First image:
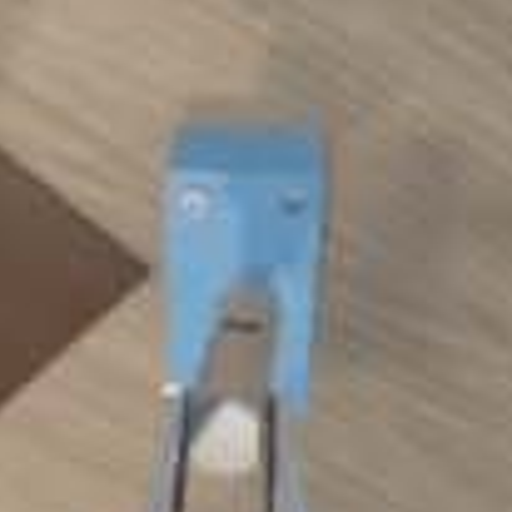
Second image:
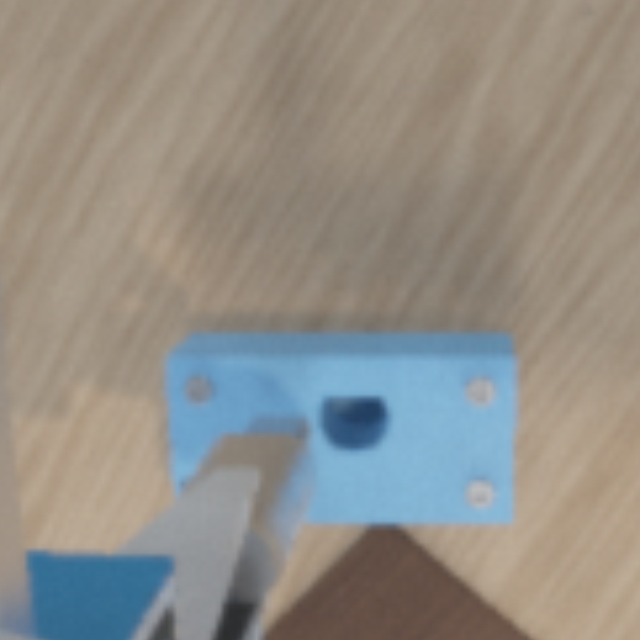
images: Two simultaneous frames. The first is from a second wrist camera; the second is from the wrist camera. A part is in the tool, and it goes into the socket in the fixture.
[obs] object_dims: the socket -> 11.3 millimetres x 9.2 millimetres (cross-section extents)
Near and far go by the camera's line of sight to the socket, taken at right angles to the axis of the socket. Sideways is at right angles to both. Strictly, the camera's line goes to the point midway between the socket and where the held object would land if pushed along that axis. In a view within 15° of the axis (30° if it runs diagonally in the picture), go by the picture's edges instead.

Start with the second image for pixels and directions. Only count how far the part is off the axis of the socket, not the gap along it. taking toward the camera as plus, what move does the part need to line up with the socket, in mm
+5.1 mm
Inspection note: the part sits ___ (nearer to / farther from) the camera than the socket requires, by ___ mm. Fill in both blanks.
Farther from, 5.1 mm
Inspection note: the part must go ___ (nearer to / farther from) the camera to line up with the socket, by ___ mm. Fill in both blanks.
Nearer to, 5.1 mm
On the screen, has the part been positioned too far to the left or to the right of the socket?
It has been positioned too far to the left.
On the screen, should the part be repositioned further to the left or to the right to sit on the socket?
It should be repositioned further to the right.
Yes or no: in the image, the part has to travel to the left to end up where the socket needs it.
No
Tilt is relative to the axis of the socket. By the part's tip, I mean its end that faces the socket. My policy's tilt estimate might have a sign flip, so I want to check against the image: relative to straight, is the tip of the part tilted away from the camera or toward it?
The tip is tilted toward the camera.
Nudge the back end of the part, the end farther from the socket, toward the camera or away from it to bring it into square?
Toward the camera
